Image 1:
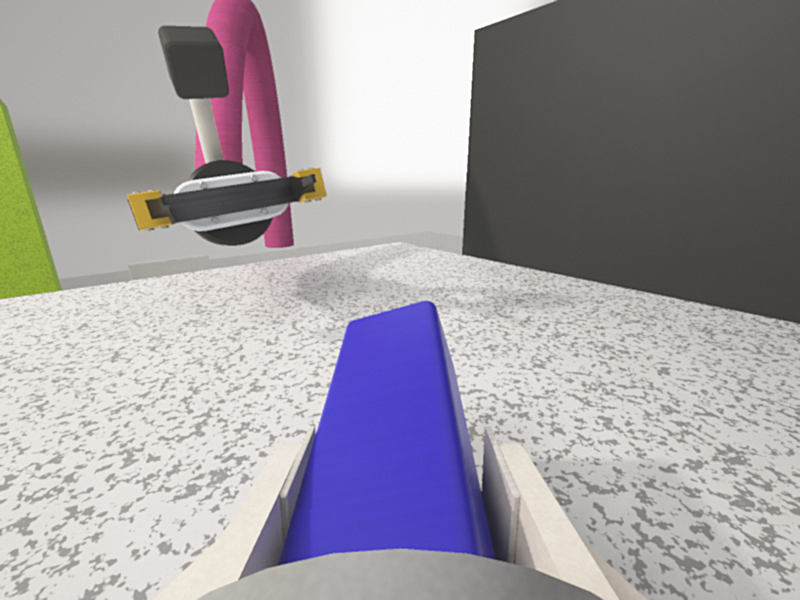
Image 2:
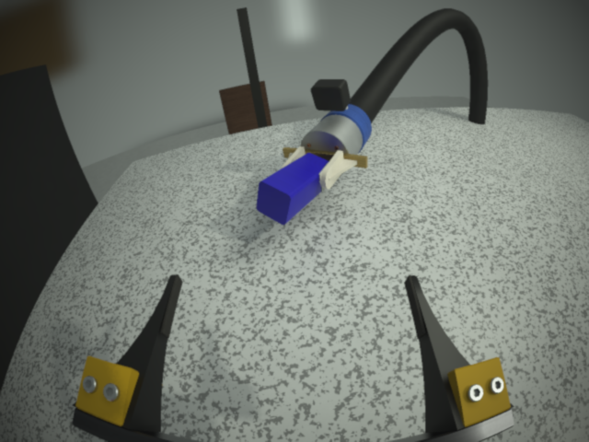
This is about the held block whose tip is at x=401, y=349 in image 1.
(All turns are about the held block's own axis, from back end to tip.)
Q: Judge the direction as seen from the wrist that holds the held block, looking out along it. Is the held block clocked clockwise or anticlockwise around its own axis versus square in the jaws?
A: anticlockwise
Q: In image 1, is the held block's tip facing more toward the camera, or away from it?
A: away
